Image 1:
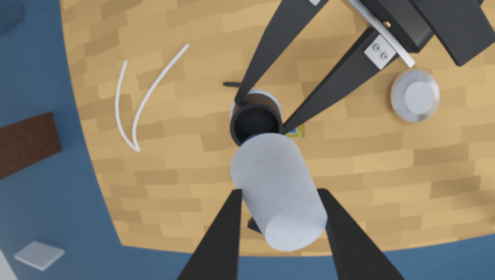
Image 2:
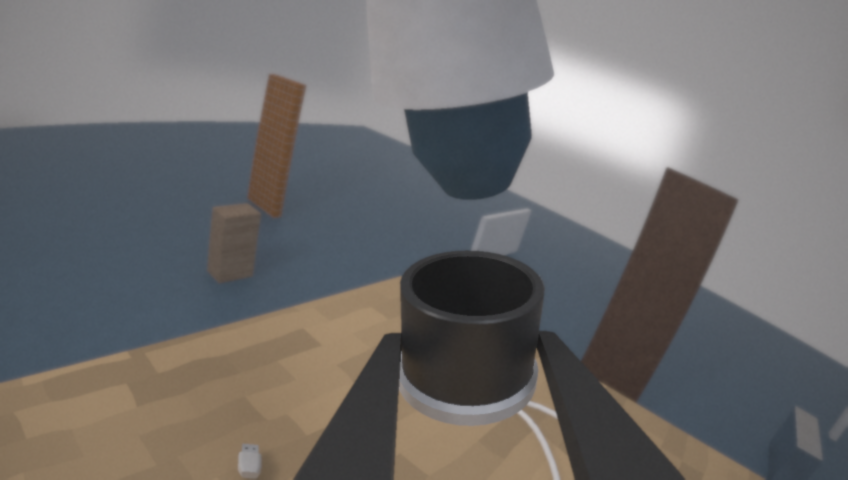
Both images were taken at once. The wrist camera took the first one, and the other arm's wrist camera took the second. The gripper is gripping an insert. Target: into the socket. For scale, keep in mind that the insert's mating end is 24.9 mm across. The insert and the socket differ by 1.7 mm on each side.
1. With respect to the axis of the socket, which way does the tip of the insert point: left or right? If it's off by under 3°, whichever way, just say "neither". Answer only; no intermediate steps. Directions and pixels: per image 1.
Left
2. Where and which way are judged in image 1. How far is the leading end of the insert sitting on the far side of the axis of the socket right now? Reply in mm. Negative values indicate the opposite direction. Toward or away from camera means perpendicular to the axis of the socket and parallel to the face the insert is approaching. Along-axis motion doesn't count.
0
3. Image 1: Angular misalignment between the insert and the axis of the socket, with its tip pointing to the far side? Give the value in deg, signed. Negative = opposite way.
-1
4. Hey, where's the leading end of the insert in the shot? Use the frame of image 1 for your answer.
(256, 146)
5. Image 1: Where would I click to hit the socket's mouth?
(256, 129)
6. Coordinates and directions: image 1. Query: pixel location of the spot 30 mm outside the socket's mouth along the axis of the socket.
(257, 151)
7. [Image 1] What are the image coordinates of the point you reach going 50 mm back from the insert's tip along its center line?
(283, 200)
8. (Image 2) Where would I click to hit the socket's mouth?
(472, 281)
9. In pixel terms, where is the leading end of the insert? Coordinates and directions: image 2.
(477, 183)
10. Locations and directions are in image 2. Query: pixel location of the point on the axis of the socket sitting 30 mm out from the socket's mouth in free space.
(478, 155)
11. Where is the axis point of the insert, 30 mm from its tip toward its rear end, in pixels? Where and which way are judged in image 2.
(457, 44)
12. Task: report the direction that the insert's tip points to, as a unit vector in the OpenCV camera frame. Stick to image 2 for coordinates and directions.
[0.17, 0.84, 0.52]
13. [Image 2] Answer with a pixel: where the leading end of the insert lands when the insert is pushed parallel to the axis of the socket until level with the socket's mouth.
(472, 280)
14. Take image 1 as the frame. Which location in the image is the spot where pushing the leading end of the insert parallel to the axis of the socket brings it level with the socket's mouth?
(256, 129)
